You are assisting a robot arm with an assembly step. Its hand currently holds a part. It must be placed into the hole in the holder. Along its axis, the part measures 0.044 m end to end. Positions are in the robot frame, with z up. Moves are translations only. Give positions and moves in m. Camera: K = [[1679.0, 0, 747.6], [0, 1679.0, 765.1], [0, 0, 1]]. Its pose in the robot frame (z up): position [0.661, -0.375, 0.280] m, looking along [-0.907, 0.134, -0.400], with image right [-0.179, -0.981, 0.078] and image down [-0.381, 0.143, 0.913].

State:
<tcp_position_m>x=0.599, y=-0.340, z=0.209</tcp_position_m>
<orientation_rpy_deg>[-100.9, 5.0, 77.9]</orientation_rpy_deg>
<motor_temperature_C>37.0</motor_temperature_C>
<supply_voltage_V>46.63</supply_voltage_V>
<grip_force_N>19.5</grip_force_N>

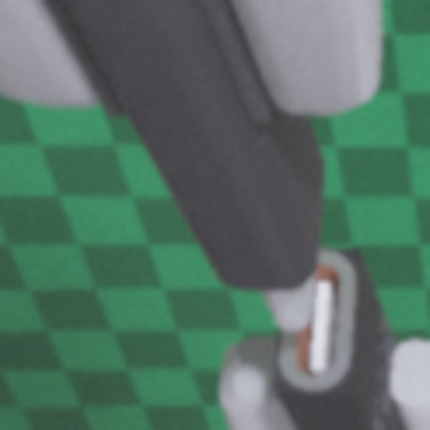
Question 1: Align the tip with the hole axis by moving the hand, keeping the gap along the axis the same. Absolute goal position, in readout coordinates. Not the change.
x=0.599, y=-0.340, z=0.209
